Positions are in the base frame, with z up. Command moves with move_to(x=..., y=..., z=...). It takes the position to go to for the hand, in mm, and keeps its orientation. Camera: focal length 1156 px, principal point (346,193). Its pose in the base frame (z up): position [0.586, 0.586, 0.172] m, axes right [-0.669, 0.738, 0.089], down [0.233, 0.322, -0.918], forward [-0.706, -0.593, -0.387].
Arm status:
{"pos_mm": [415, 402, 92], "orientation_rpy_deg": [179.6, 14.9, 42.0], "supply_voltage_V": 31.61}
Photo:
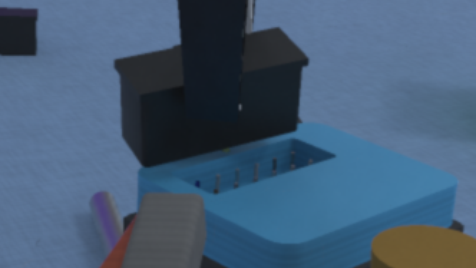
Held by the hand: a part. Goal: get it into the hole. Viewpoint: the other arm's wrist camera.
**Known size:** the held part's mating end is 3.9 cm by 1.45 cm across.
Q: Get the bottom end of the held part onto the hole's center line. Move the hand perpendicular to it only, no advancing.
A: move_to(x=413, y=415, z=92)
